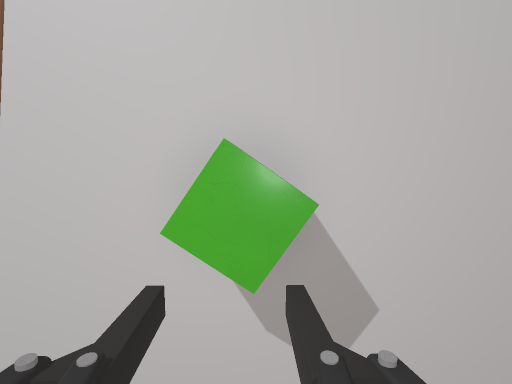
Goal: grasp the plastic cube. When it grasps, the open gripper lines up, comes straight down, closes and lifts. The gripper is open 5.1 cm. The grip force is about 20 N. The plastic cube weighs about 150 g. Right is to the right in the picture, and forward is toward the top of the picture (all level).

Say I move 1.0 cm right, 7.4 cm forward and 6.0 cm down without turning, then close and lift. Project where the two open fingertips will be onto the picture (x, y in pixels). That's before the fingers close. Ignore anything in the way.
[206, 132] and [291, 133]

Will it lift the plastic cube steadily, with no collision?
No
